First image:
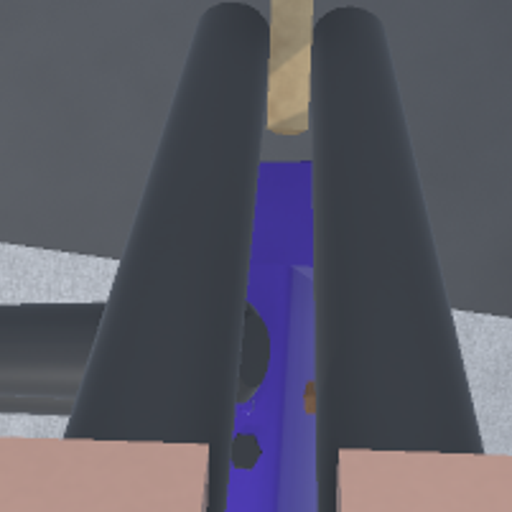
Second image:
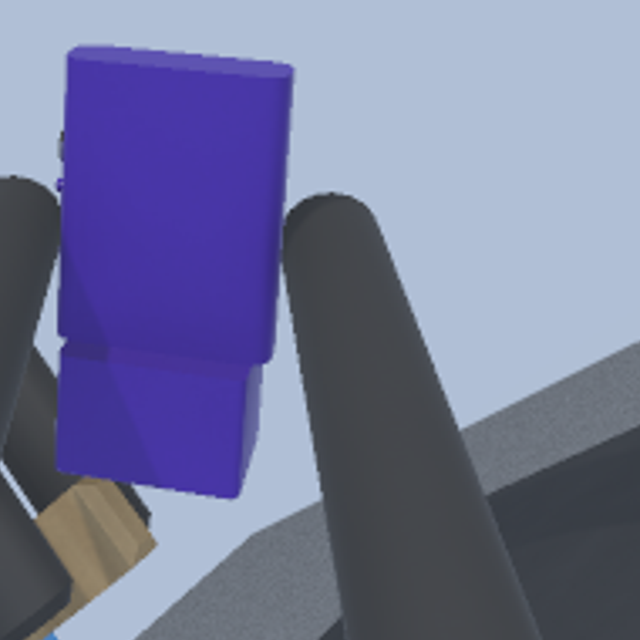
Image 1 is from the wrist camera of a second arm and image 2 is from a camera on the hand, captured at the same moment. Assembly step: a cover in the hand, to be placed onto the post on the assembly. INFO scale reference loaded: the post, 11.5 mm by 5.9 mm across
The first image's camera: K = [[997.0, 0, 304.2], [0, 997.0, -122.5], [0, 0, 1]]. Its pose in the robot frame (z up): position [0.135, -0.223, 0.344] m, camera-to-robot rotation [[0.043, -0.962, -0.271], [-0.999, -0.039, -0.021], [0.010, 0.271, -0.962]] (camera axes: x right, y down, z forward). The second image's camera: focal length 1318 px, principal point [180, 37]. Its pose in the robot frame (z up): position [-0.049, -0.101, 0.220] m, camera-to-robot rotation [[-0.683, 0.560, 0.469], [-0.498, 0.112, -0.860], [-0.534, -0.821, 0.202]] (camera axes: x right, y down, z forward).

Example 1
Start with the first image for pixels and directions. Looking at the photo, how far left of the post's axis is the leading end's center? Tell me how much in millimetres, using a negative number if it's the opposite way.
-1.4

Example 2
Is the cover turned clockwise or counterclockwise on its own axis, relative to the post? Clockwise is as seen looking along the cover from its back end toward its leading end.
Counterclockwise

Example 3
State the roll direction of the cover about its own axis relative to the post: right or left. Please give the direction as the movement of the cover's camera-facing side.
Left

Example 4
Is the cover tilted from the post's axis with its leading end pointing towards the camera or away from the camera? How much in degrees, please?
Away, 41 degrees

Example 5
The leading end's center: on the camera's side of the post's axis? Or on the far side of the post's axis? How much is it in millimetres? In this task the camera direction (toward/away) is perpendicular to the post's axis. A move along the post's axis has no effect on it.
Camera's side, 2.3 mm

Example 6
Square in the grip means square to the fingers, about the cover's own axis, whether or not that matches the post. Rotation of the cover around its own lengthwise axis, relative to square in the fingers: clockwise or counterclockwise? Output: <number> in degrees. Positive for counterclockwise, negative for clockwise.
-11

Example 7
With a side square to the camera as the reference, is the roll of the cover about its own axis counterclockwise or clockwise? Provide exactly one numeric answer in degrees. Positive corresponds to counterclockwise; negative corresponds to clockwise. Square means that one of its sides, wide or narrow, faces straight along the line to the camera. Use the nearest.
18

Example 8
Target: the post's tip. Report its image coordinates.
[287, 123]

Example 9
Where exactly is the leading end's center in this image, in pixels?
[294, 181]

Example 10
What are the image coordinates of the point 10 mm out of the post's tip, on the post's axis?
[284, 185]

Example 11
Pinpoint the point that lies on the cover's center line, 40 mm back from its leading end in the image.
[273, 493]

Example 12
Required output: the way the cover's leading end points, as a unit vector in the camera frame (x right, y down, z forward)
[0.06, -0.85, 0.52]

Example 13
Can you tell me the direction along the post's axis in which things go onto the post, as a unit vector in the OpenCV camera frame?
[0.04, -0.99, -0.16]

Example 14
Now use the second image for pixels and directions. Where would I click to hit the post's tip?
[123, 509]

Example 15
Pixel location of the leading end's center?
[159, 452]

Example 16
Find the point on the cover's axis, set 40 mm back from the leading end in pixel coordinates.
[177, 119]

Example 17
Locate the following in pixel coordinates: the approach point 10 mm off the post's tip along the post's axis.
[175, 466]

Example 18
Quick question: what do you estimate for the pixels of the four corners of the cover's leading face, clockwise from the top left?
[89, 408], [259, 434], [238, 502], [52, 472]

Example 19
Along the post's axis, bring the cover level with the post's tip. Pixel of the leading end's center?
[117, 488]

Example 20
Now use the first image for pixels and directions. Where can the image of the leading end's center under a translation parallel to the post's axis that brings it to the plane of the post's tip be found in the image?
[296, 129]

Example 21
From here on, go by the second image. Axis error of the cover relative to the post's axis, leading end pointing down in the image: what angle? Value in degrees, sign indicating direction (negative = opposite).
41
